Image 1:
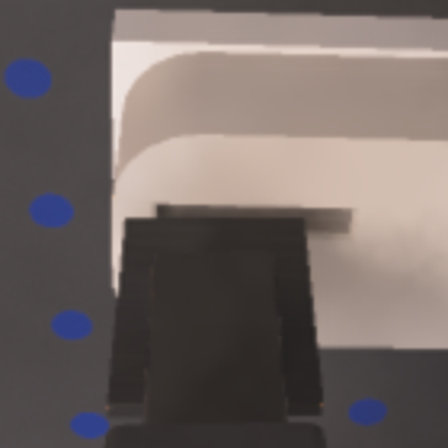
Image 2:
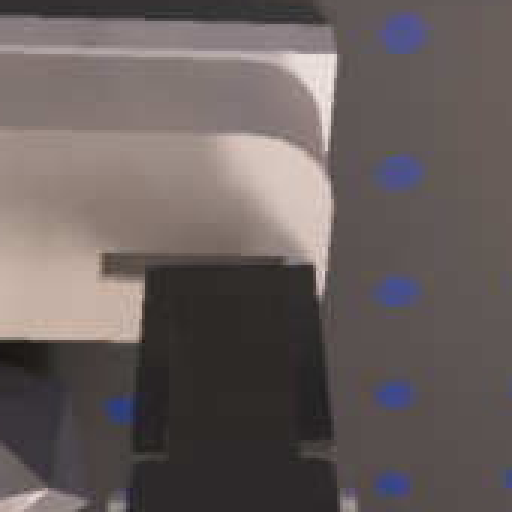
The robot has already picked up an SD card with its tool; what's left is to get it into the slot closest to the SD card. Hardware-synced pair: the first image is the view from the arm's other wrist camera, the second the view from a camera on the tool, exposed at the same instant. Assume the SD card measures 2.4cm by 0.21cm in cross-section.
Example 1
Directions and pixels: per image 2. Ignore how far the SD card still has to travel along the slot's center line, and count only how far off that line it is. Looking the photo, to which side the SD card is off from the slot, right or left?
Right

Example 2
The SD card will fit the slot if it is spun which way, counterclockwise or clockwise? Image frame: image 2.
clockwise

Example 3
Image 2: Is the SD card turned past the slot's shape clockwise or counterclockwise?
counterclockwise

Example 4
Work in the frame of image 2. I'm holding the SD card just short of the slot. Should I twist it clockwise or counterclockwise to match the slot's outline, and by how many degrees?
Clockwise, 2 degrees.
